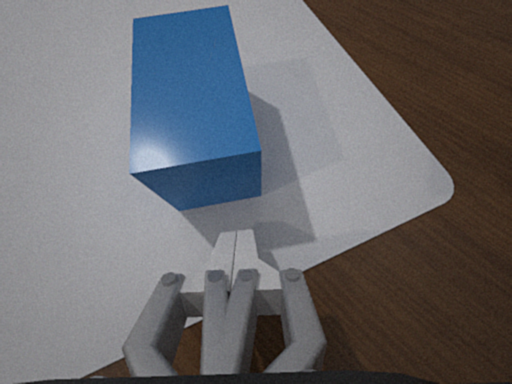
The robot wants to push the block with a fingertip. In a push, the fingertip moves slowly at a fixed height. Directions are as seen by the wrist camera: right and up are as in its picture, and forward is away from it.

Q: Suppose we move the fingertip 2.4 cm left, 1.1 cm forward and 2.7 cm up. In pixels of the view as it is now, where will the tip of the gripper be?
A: (192, 183)

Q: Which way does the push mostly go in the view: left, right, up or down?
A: up

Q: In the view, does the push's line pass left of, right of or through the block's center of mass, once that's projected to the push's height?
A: Left of it

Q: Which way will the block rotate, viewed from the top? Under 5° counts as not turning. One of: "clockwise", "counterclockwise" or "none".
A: clockwise

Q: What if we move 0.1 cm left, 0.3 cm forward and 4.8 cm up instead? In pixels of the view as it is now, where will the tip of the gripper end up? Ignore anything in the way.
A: (235, 139)
